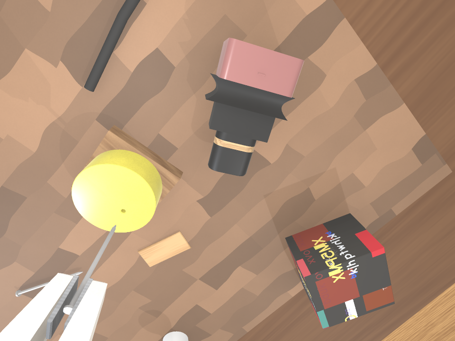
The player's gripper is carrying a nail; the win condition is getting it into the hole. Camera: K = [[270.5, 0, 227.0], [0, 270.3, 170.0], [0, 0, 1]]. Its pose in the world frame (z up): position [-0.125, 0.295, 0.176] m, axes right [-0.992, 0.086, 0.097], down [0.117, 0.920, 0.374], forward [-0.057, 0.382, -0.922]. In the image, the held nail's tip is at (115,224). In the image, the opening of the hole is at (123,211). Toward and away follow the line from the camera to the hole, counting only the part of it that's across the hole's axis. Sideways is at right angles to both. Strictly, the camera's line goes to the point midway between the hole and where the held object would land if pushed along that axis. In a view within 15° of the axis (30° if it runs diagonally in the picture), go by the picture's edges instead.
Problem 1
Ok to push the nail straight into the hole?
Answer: Yes. It's lined up and straight, so push it straight in.
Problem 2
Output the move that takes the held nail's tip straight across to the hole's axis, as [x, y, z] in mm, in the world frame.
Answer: [0.1, 0.0, 0.0]
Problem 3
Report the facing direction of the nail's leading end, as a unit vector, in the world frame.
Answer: [-0.09, -0.09, -0.99]
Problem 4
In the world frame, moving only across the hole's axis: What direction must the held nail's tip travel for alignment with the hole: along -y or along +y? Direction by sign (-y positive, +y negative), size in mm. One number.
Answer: 0.0
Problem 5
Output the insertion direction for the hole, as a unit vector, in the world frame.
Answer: [-0.09, -0.09, -0.99]
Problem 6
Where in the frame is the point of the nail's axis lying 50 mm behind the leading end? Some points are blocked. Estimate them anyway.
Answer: (73,301)
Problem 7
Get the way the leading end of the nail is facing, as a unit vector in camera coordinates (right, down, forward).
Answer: [-0.02, -0.46, 0.89]
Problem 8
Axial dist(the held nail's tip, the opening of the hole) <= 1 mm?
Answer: No
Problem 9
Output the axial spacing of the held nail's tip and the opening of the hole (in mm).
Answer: 13.1 mm
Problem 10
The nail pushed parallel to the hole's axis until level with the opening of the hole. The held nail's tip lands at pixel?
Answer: (123,211)
